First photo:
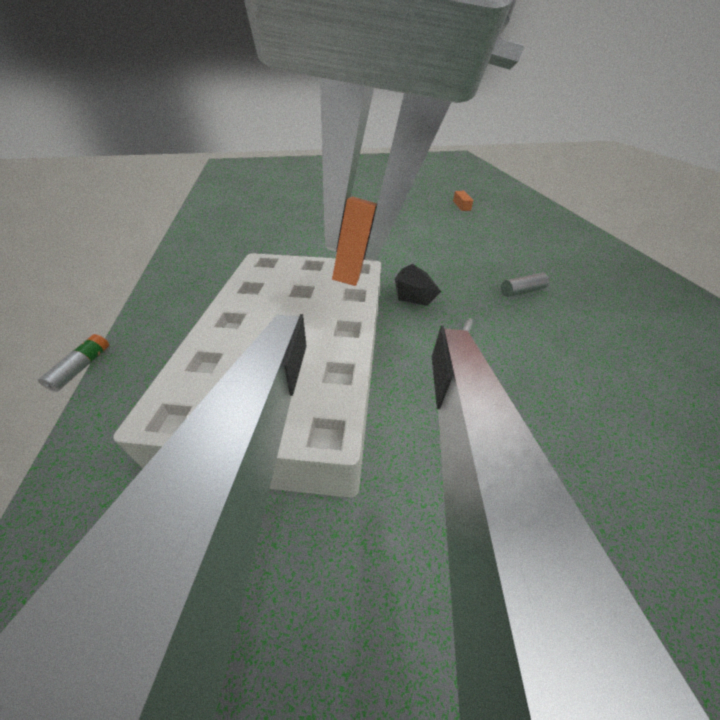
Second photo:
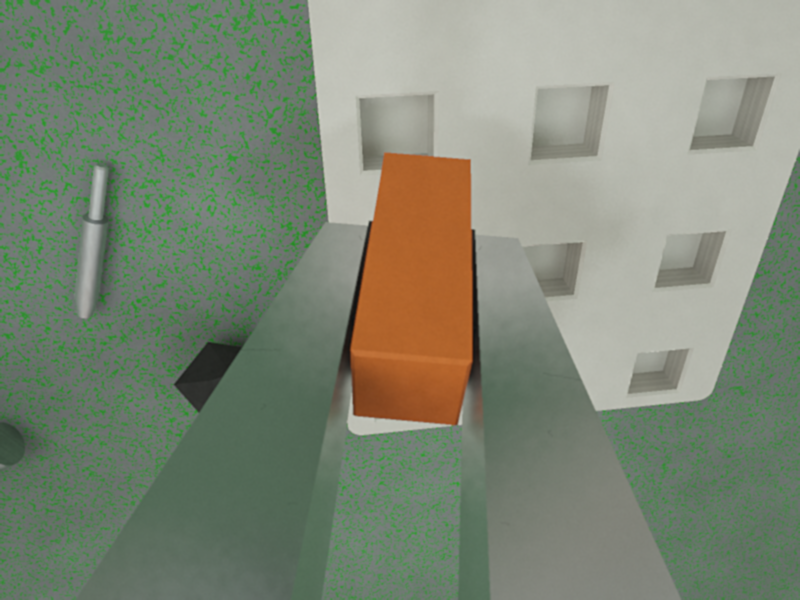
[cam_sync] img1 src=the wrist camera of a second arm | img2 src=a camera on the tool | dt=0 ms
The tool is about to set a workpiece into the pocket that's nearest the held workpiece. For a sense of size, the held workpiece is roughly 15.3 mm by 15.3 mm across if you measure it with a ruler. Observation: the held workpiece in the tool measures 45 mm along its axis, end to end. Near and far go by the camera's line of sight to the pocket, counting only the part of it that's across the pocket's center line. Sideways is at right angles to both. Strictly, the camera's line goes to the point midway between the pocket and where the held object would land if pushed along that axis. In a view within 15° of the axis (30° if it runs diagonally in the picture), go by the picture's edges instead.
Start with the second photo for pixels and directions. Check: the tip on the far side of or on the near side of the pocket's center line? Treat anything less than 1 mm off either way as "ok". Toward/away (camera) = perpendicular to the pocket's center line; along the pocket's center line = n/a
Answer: Near side

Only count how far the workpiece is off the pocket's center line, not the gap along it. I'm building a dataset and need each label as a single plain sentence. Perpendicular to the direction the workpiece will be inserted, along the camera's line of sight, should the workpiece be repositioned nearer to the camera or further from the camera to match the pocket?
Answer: It should be repositioned further from the camera.

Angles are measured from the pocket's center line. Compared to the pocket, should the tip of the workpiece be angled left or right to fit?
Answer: Left.

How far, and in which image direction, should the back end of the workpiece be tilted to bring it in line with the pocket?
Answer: 15° to the right

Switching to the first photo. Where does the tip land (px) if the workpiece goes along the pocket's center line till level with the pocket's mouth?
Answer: (346, 330)

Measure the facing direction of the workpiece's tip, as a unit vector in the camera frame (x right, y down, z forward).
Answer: [-0.23, 0.82, 0.52]

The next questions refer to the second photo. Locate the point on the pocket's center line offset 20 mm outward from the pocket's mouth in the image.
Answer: (409, 164)

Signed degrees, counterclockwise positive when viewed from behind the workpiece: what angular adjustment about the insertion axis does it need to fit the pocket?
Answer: +3

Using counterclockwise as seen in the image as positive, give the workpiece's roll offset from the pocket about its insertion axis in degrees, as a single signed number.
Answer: -3

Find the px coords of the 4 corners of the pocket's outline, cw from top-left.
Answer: (359, 99), (435, 95), (434, 167), (363, 172)

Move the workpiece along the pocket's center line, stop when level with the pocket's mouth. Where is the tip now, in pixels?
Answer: (398, 122)

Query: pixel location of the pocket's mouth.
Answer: (398, 134)

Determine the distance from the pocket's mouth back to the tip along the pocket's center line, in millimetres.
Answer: 41

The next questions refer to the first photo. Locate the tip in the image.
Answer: (345, 279)

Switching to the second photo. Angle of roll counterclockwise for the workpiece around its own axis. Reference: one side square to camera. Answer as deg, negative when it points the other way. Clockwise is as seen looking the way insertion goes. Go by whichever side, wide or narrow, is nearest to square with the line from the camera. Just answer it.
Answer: 0

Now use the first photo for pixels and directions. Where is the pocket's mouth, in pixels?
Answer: (347, 328)

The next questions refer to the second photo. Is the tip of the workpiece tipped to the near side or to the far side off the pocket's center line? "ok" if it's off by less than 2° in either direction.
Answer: Near side

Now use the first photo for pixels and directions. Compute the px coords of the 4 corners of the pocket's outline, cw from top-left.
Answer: (337, 319), (361, 321), (358, 337), (333, 335)

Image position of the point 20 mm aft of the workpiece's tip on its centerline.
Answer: (352, 247)

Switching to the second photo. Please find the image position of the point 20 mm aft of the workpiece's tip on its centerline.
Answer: (418, 263)

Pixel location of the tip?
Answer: (424, 189)
